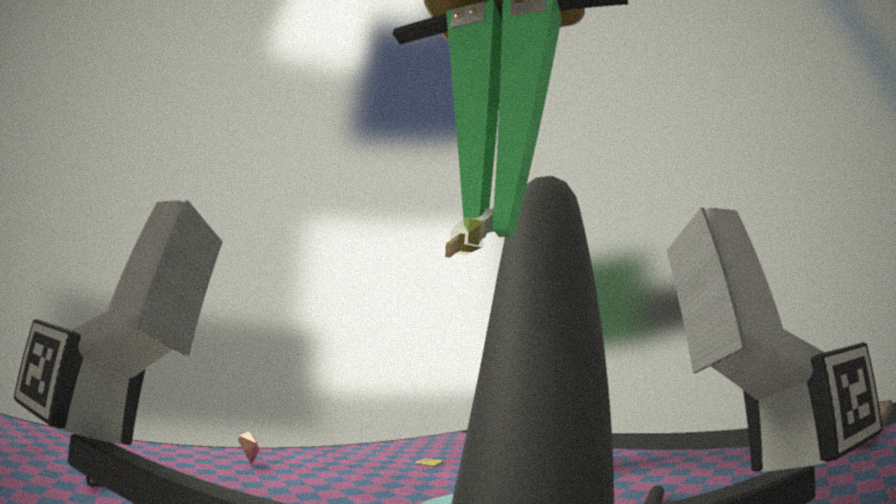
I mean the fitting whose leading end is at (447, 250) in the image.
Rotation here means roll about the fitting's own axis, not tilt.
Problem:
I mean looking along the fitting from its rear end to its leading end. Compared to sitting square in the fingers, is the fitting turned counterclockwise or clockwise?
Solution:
Counterclockwise
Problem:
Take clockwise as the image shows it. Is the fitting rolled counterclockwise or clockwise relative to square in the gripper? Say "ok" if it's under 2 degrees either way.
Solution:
Clockwise
